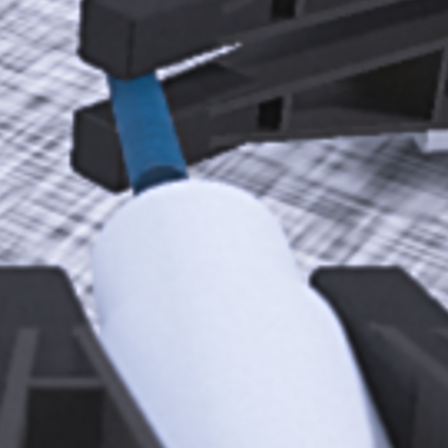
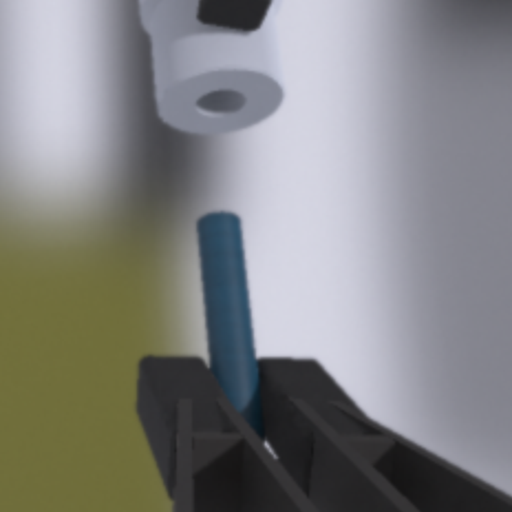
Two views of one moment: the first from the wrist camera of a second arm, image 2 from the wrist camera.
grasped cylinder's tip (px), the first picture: [161, 188]
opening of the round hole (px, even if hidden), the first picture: [188, 265]
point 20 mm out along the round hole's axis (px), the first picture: [163, 172]
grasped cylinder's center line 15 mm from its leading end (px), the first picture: [145, 129]
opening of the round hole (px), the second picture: [220, 103]
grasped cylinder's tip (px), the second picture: [218, 219]
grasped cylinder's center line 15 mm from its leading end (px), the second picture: [227, 313]
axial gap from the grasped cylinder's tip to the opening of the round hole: 20.5 mm
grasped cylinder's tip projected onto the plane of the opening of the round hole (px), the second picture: [206, 103]
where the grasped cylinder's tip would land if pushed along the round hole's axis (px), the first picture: [187, 284]
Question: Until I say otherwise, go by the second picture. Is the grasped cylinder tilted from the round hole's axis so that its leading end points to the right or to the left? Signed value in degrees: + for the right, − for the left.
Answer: 0
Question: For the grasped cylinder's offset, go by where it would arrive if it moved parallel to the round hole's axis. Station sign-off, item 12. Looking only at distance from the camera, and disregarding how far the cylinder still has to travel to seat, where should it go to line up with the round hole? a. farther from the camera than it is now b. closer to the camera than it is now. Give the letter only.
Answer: a
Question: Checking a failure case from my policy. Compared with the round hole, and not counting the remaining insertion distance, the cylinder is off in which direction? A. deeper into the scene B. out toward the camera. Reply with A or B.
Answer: B
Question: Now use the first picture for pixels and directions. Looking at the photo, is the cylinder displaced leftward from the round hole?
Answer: Yes
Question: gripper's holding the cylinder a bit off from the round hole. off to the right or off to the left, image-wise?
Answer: to the left
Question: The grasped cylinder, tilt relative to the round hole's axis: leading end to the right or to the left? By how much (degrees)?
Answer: 0°
